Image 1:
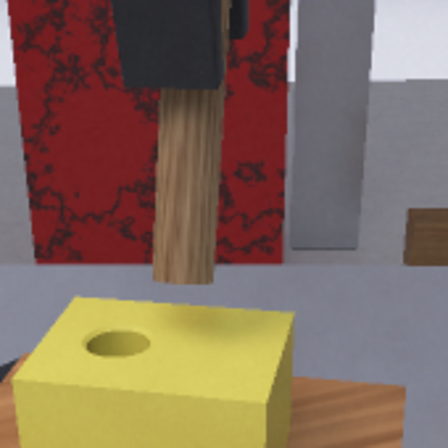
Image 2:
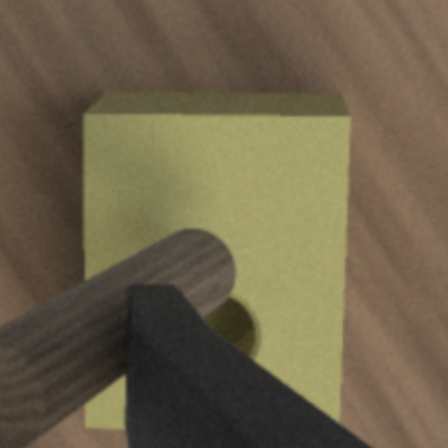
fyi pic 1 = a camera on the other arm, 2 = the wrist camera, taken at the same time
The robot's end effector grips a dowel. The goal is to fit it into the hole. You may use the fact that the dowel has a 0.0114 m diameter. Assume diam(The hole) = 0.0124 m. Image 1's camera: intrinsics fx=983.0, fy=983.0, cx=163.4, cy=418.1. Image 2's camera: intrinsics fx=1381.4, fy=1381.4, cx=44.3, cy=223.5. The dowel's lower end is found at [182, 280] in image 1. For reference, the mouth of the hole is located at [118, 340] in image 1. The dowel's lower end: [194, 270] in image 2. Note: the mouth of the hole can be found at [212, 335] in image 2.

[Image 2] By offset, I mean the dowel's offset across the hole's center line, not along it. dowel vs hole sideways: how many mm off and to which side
4.1 mm, left
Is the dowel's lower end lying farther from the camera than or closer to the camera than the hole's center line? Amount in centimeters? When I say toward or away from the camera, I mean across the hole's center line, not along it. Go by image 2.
1.22 cm closer
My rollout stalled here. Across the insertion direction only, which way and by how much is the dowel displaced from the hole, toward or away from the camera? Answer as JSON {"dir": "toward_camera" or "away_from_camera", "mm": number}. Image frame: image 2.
{"dir": "toward_camera", "mm": 12.2}
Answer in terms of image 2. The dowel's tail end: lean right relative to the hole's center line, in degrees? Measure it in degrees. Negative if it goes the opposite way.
-16
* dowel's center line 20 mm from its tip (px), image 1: [188, 169]
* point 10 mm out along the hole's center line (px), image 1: [115, 293]
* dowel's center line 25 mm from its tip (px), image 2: [124, 314]
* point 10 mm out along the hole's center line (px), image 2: [208, 356]
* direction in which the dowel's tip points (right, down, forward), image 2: [0.43, -0.18, 0.89]
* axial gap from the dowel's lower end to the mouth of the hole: 1.28 cm
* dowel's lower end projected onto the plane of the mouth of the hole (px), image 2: [200, 248]
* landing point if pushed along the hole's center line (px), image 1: [184, 341]
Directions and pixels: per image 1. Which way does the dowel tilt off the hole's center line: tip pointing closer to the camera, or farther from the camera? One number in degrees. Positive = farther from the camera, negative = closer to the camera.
-15
